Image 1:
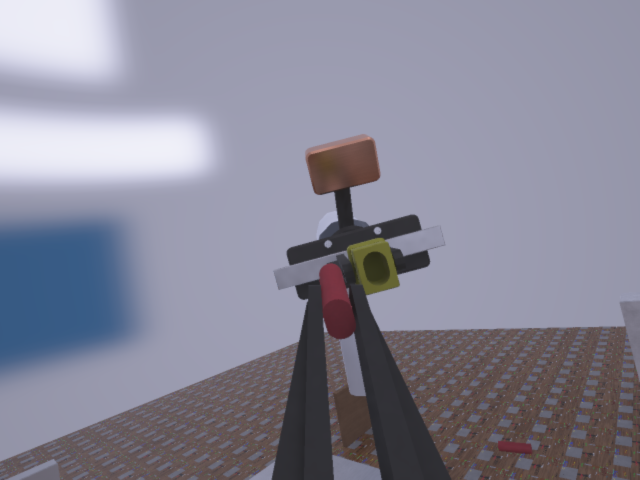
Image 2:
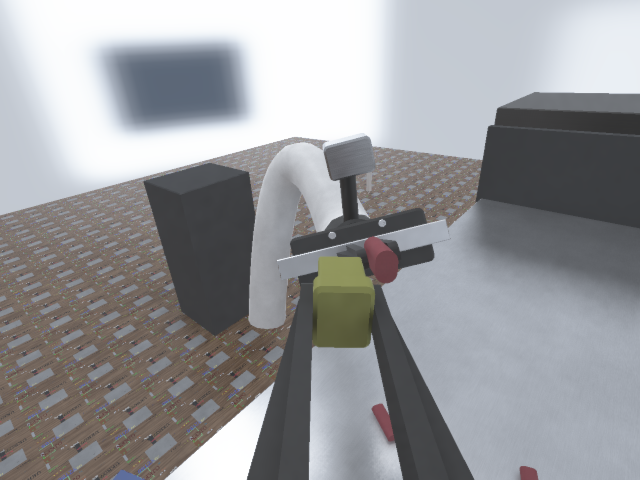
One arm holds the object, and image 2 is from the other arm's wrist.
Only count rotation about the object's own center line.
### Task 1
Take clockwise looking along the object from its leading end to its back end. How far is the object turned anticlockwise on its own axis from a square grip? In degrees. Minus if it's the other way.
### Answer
-15
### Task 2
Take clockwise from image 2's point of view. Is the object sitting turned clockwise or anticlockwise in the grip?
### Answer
Clockwise
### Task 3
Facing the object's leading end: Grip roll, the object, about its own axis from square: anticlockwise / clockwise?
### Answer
Clockwise
